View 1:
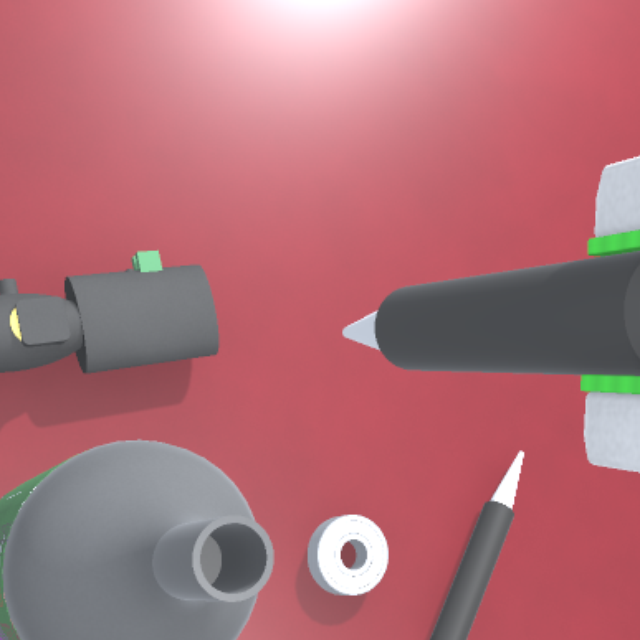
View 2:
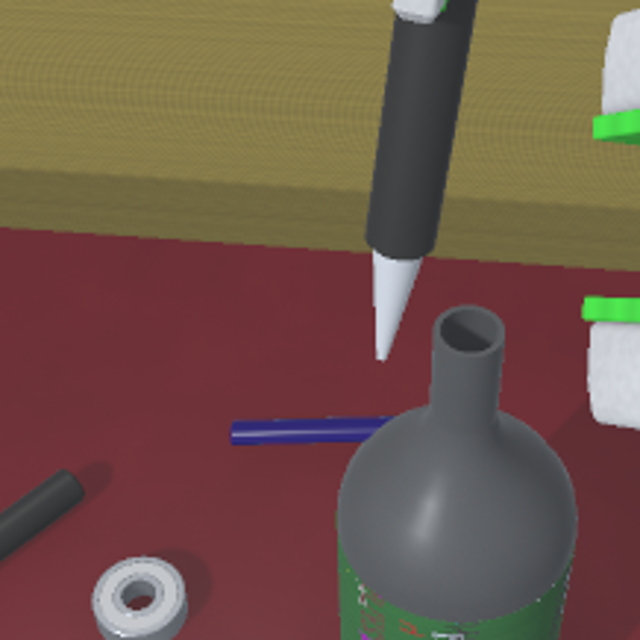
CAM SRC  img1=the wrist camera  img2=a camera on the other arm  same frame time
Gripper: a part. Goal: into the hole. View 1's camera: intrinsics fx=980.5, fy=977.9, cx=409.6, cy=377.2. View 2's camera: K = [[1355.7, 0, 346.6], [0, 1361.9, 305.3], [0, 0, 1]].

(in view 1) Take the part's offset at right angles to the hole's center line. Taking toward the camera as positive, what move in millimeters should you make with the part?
19.6 mm
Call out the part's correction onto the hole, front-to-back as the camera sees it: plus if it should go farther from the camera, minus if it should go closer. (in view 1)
-19.6 mm
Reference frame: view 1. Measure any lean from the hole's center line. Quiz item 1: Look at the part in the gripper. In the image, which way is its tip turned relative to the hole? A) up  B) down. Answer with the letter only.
A
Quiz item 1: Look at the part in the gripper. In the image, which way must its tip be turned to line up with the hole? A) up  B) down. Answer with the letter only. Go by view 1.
B
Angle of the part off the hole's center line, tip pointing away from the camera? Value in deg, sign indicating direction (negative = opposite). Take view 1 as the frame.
8
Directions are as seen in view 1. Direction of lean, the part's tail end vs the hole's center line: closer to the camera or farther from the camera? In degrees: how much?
8° closer
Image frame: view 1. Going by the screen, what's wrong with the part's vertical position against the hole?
It's high
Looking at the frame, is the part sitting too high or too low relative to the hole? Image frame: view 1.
Too high
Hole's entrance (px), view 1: (234, 558)
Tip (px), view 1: (347, 332)
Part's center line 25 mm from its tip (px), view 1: (415, 328)
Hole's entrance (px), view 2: (469, 330)
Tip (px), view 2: (381, 357)
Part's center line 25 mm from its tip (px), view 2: (400, 236)
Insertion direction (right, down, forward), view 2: [0.01, 0.70, 0.71]
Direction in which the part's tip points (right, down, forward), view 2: [-0.11, 0.81, 0.57]
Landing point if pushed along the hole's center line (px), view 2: (381, 452)
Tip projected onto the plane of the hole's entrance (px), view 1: (283, 363)
